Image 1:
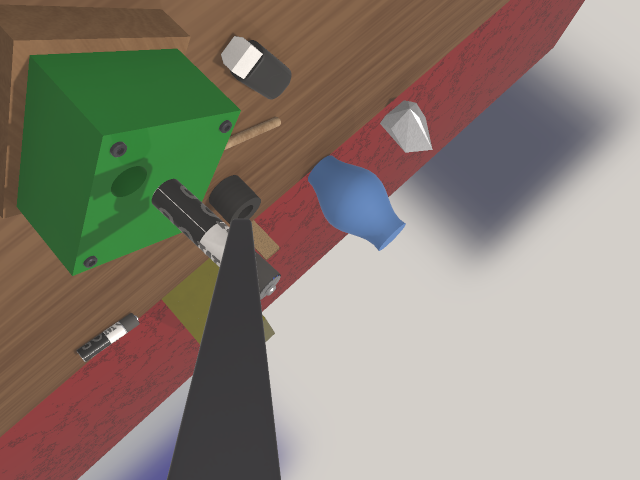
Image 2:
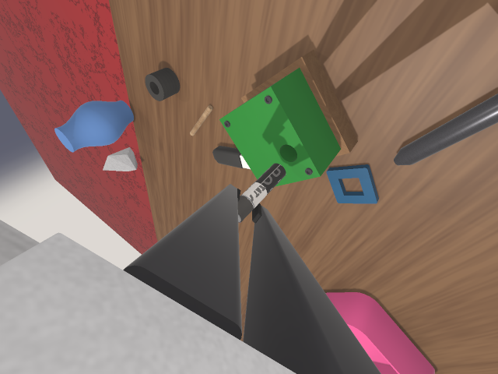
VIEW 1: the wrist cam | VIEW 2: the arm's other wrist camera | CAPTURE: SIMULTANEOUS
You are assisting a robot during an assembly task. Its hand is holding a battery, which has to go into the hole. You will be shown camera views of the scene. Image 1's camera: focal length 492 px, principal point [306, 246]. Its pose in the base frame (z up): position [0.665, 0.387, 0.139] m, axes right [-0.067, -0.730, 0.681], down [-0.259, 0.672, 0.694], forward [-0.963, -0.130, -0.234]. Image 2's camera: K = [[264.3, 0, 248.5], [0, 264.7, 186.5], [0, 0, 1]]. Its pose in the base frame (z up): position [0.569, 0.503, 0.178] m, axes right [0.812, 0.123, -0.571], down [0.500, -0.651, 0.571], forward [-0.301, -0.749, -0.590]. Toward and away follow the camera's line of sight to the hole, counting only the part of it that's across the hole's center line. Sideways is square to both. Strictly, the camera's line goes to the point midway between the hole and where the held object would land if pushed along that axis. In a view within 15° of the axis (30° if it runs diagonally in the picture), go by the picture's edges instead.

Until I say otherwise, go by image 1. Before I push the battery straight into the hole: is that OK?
No. Tilt the battery's rear end 4 degrees to the left and 2 degrees nearer to the camera, pivoting on its tip. Shift the battery 5.9 mm to the left and 1.2 mm further from the camera. Then slide it straight in.
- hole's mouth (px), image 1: [129, 181]
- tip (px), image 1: [164, 191]
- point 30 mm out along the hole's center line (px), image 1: [190, 249]
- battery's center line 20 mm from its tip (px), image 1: [210, 234]
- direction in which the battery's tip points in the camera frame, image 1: [-0.74, -0.65, 0.18]
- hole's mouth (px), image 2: [288, 153]
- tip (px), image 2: [279, 169]
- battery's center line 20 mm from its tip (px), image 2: [260, 189]
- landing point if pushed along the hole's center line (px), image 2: [287, 161]
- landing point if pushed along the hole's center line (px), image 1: [142, 168]
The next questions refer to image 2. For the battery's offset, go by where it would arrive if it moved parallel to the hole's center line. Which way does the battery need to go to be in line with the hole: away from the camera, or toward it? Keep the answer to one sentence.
It needs to go toward the camera.
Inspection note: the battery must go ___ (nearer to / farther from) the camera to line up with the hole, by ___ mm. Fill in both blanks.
Nearer to, 5.2 mm
